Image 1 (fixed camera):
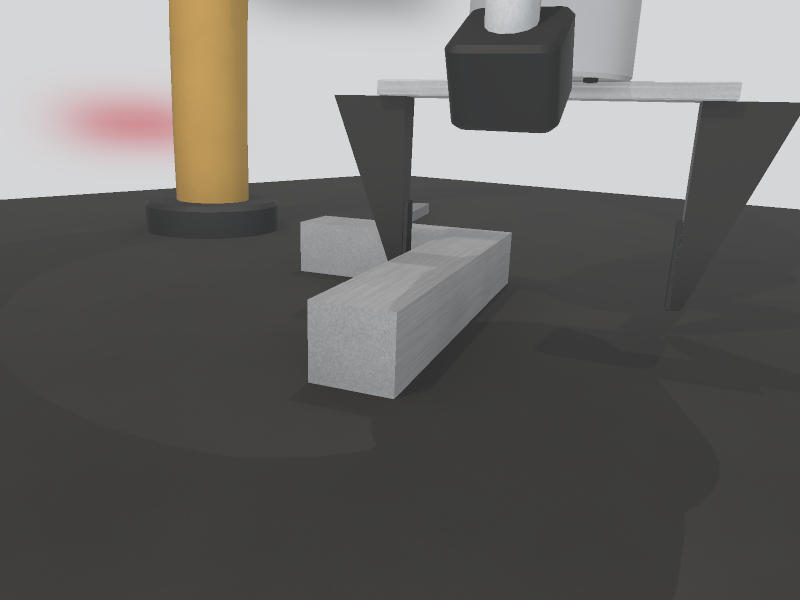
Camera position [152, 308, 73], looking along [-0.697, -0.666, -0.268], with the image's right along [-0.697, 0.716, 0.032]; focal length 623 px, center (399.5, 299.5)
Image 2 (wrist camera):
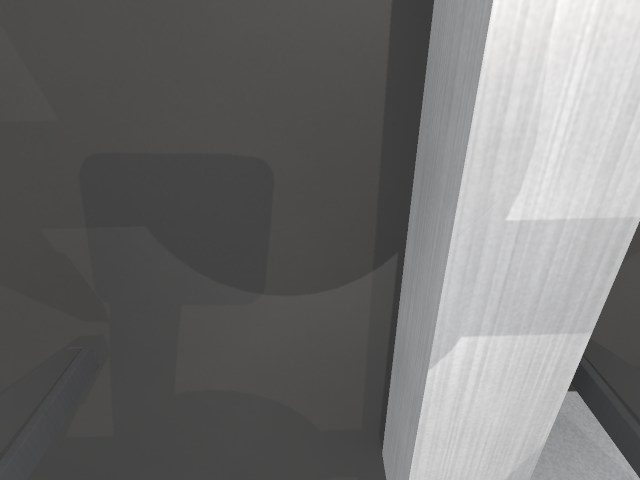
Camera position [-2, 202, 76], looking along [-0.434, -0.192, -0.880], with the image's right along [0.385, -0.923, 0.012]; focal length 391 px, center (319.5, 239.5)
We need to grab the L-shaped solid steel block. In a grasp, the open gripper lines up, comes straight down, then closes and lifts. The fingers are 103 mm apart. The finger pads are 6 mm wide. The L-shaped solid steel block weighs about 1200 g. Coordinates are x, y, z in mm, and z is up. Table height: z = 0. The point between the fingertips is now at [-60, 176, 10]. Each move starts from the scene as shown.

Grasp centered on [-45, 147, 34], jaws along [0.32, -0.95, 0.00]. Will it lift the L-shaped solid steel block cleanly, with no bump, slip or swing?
No

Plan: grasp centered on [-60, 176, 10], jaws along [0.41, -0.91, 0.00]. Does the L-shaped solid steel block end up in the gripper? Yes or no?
Yes

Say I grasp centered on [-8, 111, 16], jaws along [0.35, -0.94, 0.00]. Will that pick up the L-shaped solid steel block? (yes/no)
no

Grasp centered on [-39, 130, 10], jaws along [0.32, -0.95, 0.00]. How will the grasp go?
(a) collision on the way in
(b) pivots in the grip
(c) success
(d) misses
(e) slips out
c

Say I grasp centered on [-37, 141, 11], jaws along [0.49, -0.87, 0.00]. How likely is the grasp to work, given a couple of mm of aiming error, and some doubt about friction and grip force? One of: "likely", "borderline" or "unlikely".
borderline

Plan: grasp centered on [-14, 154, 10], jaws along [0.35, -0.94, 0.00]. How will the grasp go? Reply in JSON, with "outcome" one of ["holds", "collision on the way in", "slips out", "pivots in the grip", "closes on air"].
{"outcome": "pivots in the grip"}

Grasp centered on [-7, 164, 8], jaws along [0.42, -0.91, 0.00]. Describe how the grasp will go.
It swings in the fingers, since they grip too far from its center of mass.
